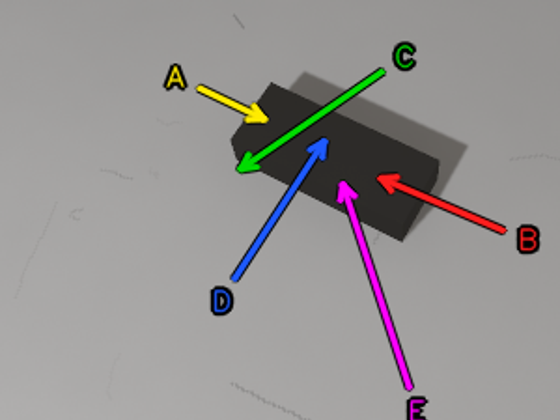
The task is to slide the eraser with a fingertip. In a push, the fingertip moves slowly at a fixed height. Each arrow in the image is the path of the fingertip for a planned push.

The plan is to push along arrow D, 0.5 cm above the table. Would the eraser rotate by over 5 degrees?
Yes
